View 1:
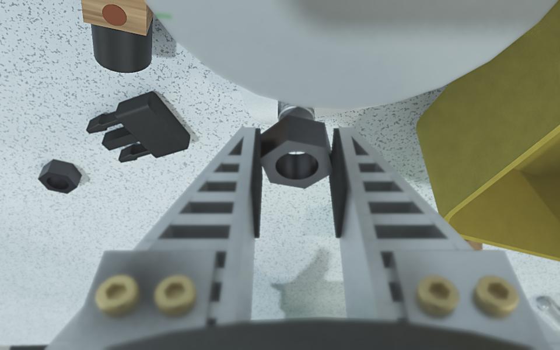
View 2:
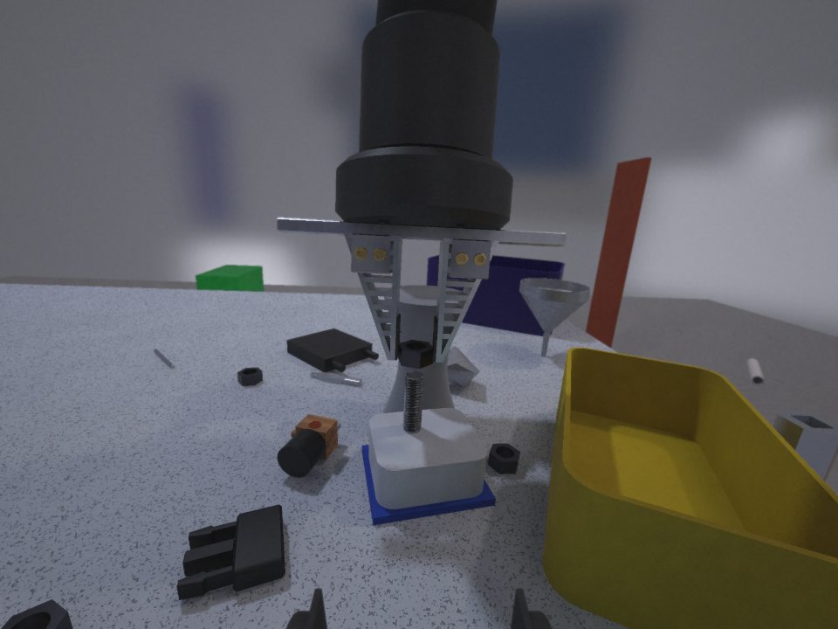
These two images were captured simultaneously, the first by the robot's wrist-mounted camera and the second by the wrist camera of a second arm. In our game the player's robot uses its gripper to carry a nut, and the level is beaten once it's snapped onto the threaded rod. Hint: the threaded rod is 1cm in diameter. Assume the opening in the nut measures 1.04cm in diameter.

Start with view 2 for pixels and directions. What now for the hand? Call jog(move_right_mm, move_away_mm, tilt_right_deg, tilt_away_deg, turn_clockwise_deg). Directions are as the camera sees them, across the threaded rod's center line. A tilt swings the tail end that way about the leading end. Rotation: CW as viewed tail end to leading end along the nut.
jog(0.1, 0.0, 0, 0, 0)
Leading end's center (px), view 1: [296, 140]
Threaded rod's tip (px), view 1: [296, 120]
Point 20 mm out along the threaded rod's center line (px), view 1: [297, 180]
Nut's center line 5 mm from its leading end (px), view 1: [296, 155]
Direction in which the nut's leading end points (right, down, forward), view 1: [0.00, -0.78, 0.63]
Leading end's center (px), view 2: [415, 361]
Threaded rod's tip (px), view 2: [414, 374]
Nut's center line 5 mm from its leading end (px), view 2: [415, 352]
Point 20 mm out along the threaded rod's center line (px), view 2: [416, 337]
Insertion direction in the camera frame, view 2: [-0.05, 0.96, 0.28]
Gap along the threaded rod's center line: 7.2 mm
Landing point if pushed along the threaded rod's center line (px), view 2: [414, 374]
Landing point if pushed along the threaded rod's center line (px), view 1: [295, 120]
